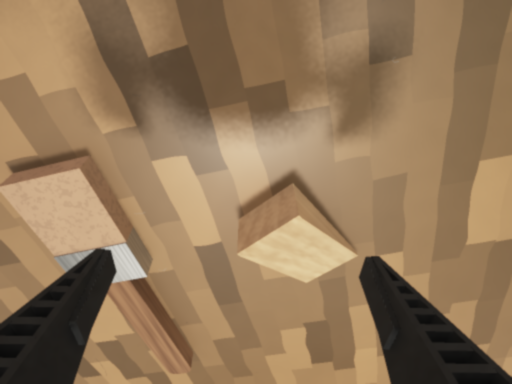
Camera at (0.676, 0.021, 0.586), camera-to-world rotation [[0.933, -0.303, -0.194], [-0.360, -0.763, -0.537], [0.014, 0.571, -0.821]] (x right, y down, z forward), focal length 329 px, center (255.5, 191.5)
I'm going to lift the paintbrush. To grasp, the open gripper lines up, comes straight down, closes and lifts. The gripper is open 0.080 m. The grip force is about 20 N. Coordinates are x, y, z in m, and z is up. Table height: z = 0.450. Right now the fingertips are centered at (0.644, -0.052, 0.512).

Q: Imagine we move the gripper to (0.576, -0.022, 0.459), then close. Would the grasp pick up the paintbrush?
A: No.

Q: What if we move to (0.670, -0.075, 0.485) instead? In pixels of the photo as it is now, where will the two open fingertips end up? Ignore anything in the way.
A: (224, 230) and (416, 236)

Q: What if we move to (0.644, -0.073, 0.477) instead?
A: (169, 232) and (348, 237)
